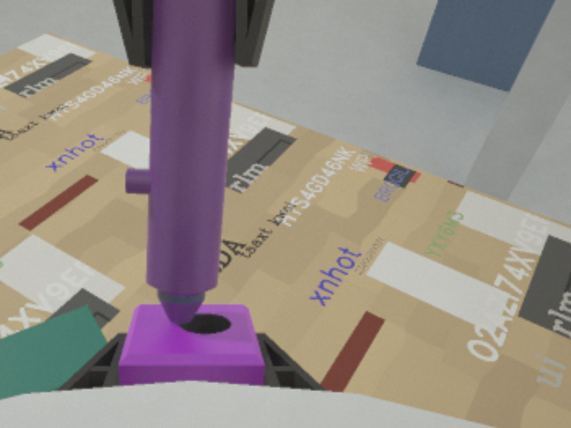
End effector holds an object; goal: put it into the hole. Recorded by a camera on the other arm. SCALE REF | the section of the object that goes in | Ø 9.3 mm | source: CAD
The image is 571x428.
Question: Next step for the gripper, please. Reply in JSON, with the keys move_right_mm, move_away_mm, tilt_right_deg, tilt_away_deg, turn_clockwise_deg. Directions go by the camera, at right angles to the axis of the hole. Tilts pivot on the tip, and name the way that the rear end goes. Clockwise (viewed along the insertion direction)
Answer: {"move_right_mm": 4.8, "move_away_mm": -0.7, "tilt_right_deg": -3, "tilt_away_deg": 1, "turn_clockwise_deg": 0}
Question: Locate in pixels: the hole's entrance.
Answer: (204, 323)
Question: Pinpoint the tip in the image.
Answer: (179, 319)
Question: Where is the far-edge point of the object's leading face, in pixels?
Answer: (180, 315)
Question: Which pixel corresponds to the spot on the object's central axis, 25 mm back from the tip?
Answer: (186, 190)
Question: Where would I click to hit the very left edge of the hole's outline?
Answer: (178, 323)
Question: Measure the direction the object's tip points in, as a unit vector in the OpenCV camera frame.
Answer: [-0.06, 0.94, 0.34]
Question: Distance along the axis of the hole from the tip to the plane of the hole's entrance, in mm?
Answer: 0.5 mm
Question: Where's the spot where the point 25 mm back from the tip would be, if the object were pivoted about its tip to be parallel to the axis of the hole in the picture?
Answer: (178, 190)
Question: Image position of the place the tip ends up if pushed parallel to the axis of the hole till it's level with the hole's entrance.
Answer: (179, 321)
